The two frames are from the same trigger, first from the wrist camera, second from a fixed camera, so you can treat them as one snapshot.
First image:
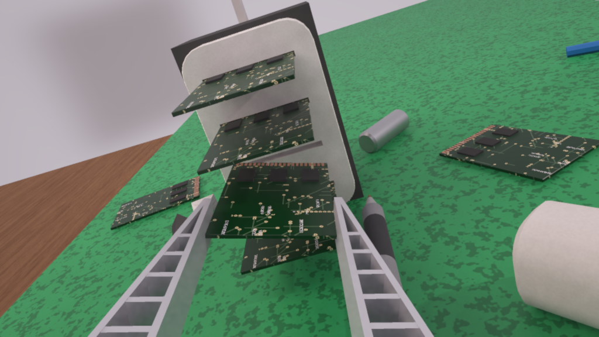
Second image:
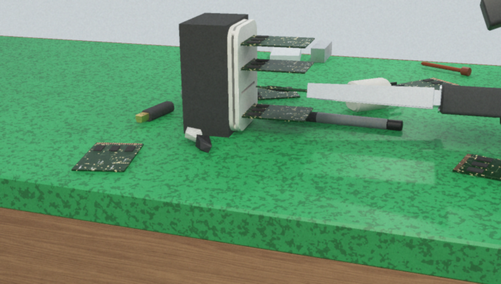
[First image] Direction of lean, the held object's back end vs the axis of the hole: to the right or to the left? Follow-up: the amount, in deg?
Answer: 2° left

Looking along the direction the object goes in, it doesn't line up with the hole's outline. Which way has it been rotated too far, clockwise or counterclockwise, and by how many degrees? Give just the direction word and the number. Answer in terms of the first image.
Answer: clockwise 17

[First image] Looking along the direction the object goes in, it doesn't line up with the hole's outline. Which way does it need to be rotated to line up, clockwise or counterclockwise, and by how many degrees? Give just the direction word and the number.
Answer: counterclockwise 17
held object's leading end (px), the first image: x=280, y=164
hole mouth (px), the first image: x=279, y=155
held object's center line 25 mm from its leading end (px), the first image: x=277, y=186
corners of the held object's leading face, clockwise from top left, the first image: x=234, y=162, x=326, y=162, x=326, y=165, x=234, y=165
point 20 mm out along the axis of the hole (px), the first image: x=278, y=170
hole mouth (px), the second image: x=248, y=87
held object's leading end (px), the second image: x=262, y=87
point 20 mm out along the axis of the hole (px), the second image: x=268, y=88
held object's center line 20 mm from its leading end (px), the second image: x=282, y=89
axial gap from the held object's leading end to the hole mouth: 13.7 mm
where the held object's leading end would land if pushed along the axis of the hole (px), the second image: x=248, y=86
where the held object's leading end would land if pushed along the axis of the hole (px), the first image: x=281, y=154

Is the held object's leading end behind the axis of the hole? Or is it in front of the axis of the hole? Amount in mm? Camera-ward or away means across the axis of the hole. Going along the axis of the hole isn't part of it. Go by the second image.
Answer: 1.0 mm behind

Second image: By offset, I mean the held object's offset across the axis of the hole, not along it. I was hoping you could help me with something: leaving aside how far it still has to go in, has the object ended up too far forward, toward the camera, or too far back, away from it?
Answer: back
